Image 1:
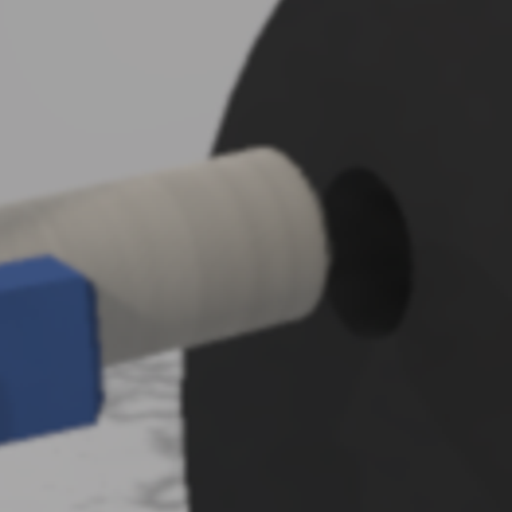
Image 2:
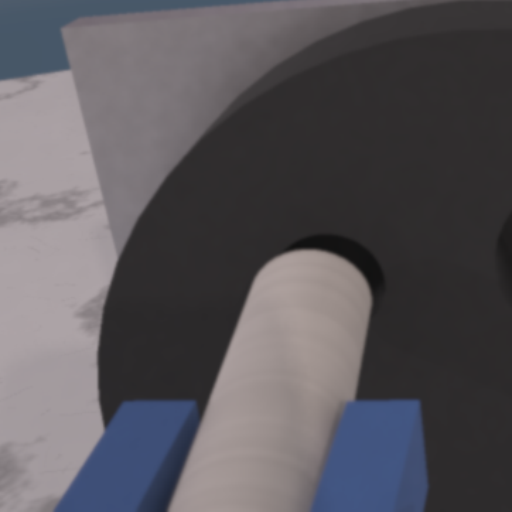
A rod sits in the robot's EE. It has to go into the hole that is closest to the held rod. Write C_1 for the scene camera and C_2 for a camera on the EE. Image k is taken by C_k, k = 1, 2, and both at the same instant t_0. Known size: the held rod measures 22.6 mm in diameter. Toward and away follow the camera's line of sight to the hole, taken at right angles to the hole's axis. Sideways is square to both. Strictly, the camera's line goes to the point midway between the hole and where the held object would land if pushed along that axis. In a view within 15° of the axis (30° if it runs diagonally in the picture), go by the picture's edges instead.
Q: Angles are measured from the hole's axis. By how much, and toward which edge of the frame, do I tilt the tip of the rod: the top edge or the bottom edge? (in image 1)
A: 6° toward the bottom edge
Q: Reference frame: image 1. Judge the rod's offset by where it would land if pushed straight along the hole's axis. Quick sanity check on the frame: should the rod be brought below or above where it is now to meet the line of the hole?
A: Below
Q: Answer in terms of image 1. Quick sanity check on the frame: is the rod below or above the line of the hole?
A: Above
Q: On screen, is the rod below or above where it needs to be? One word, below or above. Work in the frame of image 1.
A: above
